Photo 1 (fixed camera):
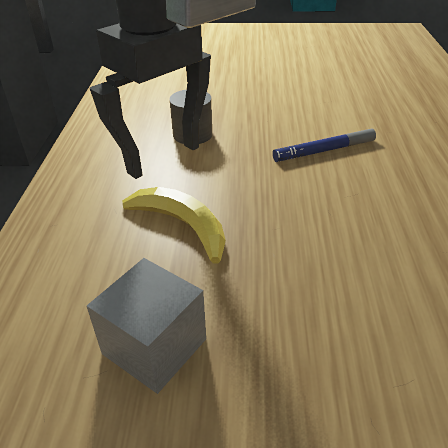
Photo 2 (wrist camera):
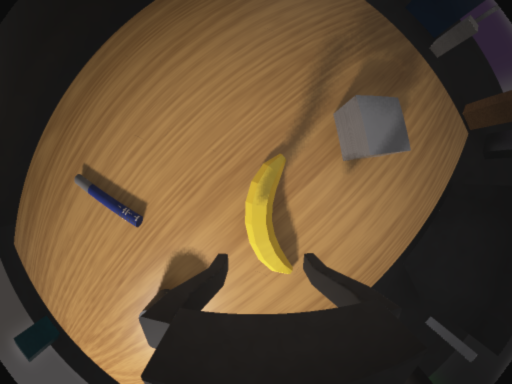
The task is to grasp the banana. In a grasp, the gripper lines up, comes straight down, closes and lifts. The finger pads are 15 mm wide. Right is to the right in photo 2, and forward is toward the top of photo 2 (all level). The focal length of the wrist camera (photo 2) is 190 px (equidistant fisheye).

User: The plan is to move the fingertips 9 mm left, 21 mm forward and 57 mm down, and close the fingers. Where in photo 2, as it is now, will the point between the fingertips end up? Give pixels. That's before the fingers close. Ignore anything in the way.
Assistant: (255, 224)

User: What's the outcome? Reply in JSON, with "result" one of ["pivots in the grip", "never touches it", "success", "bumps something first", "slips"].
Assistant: {"result": "success"}

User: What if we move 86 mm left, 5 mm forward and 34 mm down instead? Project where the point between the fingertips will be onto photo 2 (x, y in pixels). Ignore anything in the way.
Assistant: (181, 241)
